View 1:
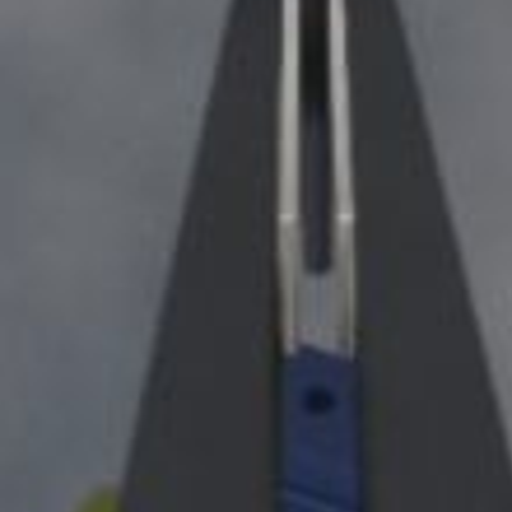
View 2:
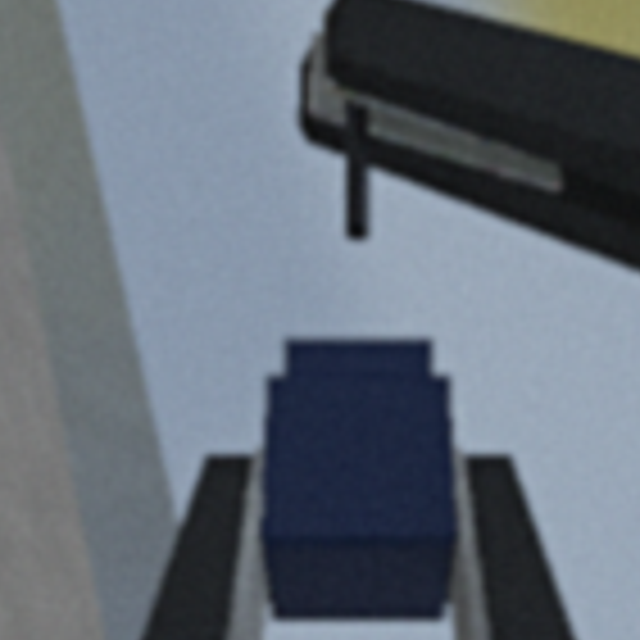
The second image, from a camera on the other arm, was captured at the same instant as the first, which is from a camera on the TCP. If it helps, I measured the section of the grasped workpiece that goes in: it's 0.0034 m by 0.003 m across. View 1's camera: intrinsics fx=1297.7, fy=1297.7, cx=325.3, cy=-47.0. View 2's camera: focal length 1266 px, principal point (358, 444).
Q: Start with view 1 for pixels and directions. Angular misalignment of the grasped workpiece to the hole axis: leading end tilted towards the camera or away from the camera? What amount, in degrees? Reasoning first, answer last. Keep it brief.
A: Leading end at (317, 267)
30 mm back along its center line: (314, 24)
If it were straight, that would be at (314, 24)
The difference has a component of 0.2 px away from the camera
At about 5.94 px/mm, that's 0.2 / 5.94 = 0.0 mm
Its back end leans asin(0.0 / 30) = 0° that way
So: 0°
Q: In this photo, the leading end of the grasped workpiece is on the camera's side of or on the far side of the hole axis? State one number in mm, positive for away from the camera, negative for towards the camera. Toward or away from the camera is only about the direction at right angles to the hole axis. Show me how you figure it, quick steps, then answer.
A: View 1: leading end at (317, 267), hole at (318, 400)
View 2: leading end at (357, 234), hole at (358, 379)
Let g be the gap along the axis, d the offset away from view 1's camera, and s the offset to the right in view 1
s ≈ 0.1 mm
In view 1 it looks 13.1 mm out along the axis: 0.66 g + 0.75 d = 13.1
In view 2 it looks -0.1 mm across the axis (right is positive): -0.92 d - 0.39 s = -0.1
Solving: g = 19.8 mm, d = 0.1 mm
So: 0.1
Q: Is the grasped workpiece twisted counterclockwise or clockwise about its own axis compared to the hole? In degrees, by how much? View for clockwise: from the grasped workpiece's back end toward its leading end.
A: Unclear from this view: probably between 21° clockwise and 15° counterclockwise. A closer look or another angle would help.
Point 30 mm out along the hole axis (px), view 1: (315, 192)
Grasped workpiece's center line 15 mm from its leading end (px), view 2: (357, 137)
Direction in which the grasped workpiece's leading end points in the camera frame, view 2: [0.00, 0.86, -0.52]
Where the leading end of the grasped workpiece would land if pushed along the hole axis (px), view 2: (357, 379)
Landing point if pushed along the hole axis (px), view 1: (318, 400)
